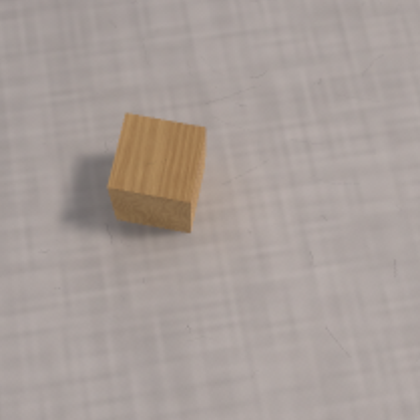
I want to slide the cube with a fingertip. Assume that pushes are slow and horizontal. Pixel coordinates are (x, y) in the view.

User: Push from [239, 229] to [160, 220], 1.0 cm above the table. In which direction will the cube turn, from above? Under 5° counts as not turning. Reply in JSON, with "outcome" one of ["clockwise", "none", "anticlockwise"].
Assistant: {"outcome": "clockwise"}
